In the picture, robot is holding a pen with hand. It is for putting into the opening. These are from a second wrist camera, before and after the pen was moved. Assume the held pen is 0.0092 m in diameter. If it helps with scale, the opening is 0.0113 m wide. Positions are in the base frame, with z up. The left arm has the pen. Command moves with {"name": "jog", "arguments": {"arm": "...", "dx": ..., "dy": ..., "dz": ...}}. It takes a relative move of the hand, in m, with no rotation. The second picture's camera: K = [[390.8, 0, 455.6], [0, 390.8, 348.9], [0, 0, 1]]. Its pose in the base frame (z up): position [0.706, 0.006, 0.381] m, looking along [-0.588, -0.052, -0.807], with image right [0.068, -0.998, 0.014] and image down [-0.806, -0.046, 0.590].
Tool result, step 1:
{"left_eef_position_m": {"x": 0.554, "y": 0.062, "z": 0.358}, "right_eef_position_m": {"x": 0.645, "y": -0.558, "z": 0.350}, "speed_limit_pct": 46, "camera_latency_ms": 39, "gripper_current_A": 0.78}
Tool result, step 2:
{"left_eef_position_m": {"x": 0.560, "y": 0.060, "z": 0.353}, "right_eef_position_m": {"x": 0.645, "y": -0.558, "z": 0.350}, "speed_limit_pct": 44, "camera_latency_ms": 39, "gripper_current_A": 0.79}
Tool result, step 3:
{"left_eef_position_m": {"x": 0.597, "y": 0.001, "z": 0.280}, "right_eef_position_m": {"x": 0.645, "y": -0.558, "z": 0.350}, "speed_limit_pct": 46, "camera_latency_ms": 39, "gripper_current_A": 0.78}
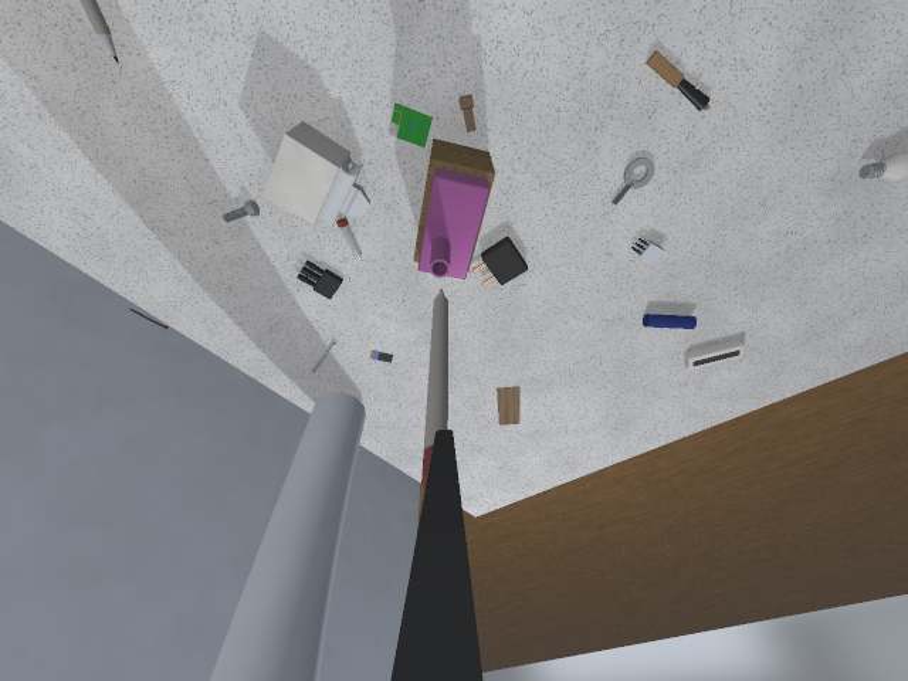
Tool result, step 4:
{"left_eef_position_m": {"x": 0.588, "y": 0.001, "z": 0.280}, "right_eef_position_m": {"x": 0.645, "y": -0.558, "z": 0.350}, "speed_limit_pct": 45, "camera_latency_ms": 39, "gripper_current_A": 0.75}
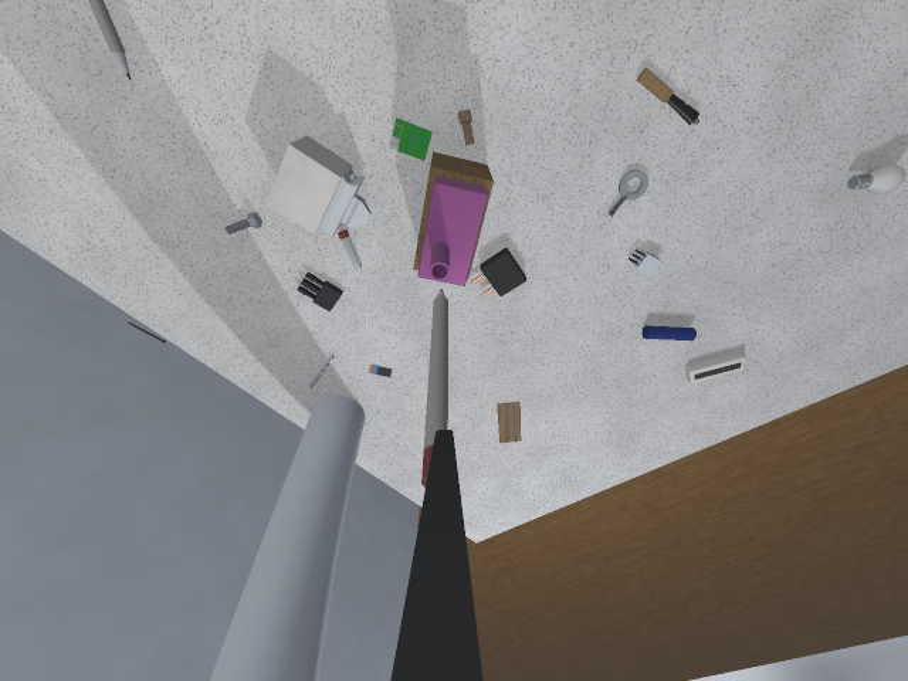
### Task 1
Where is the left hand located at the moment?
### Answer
{"x": 0.588, "y": 0.001, "z": 0.280}
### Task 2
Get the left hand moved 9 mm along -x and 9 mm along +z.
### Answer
{"name": "jog", "arguments": {"arm": "left", "dx": -0.009, "dy": 0.000, "dz": 0.009}}
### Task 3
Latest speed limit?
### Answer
45%
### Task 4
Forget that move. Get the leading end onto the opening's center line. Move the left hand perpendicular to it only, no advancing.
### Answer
{"name": "jog", "arguments": {"arm": "left", "dx": -0.002, "dy": 0.002, "dz": 0.000}}
